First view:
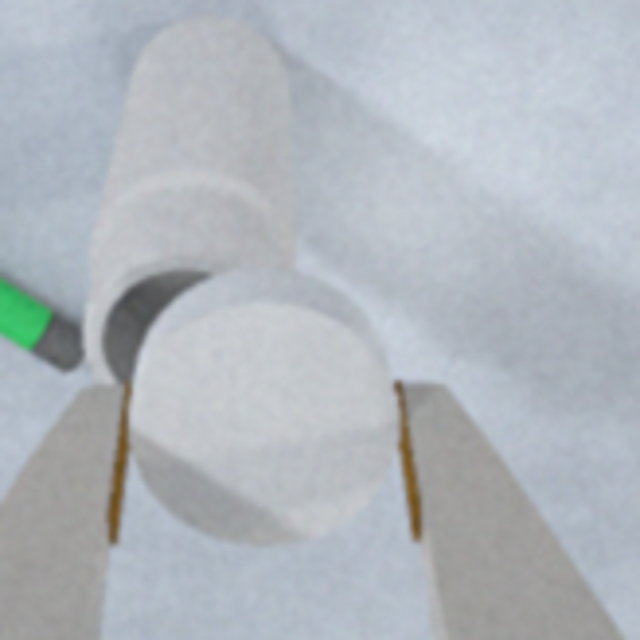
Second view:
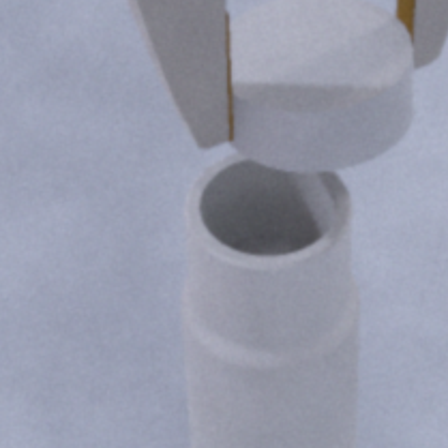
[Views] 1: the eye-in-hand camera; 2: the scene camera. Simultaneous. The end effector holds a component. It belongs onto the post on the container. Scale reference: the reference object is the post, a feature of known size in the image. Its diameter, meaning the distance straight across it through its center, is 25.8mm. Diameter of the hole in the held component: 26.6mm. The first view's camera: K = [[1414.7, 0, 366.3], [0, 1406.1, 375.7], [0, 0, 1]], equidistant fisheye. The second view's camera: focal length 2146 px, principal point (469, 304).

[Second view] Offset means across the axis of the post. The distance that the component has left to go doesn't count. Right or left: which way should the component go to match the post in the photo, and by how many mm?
Left, 7.5 mm
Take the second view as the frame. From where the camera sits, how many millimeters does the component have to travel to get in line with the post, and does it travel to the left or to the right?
7.5 mm, to the left
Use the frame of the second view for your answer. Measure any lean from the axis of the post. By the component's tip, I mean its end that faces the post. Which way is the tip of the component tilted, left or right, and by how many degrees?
Right, 4 degrees
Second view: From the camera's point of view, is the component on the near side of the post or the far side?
The far side.
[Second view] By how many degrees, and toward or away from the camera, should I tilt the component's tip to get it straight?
7 degrees, away from the camera.
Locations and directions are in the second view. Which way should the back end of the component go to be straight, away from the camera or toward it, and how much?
Toward the camera, 7 degrees.
